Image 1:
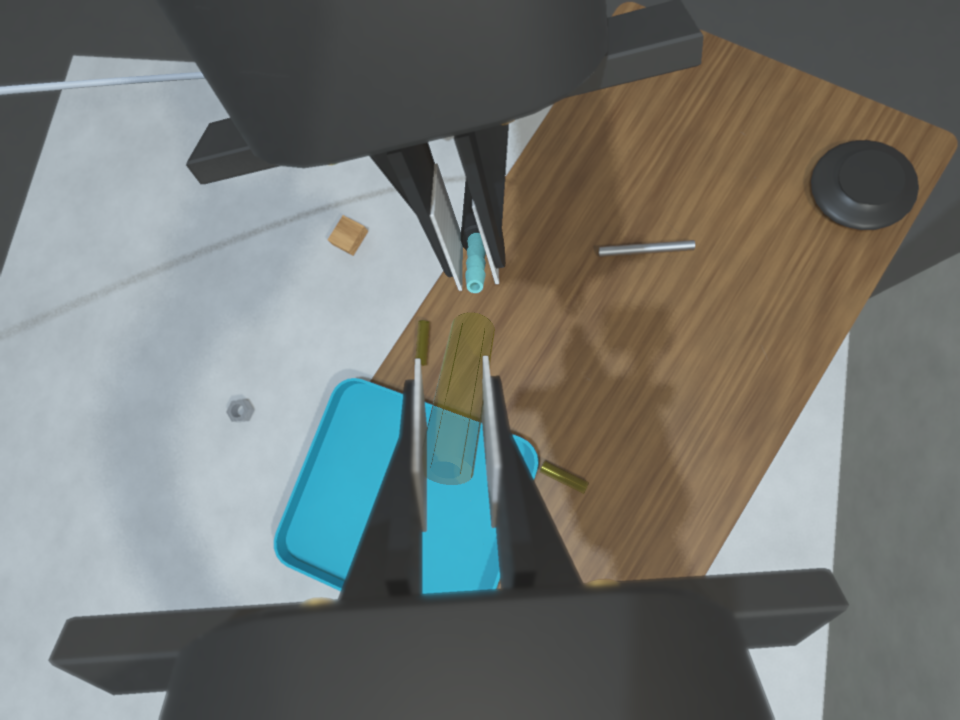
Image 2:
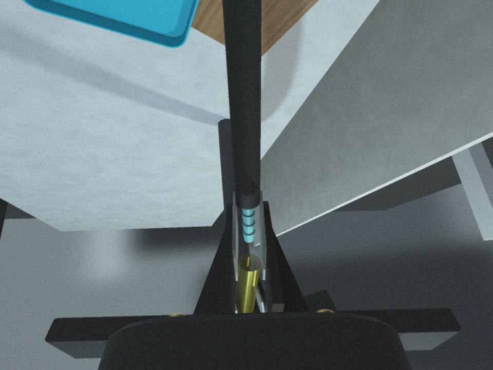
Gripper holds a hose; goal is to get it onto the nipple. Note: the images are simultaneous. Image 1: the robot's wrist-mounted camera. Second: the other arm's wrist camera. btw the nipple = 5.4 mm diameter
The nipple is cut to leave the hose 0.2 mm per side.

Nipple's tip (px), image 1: (474, 286)
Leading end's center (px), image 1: (473, 328)
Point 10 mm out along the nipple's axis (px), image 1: (473, 311)
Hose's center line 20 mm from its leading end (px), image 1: (460, 391)
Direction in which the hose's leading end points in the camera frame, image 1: [0.12, -0.71, 0.69]
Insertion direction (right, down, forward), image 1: [0.03, -0.72, 0.70]
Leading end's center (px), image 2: (249, 261)
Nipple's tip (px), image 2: (249, 238)
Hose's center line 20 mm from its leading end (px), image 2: (246, 286)
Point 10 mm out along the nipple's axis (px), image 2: (249, 253)
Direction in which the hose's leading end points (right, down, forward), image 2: [0.07, -0.81, -0.58]
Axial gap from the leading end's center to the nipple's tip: 16.1 mm
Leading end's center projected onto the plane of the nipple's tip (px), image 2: (249, 238)
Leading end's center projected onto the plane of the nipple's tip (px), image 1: (475, 286)
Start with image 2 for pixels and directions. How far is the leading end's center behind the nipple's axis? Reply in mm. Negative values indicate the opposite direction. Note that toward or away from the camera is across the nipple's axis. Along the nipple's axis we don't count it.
0.0
